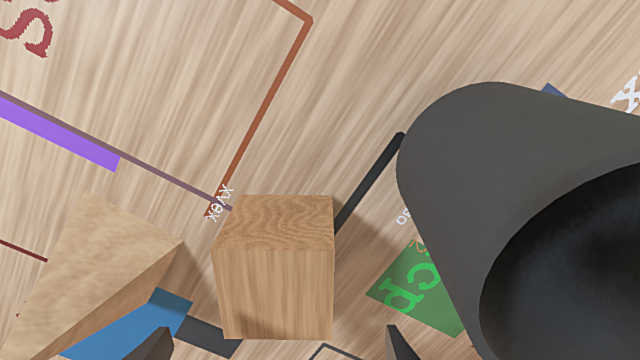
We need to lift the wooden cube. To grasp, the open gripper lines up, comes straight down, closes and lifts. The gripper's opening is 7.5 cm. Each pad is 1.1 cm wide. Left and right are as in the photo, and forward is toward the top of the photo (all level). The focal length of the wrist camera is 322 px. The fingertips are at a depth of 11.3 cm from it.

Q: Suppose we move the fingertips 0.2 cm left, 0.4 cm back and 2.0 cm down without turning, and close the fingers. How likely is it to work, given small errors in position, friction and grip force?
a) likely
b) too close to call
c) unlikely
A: c

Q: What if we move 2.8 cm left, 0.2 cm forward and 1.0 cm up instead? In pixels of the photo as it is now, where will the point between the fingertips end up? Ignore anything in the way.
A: (186, 357)

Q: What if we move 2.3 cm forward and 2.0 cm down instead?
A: (281, 246)
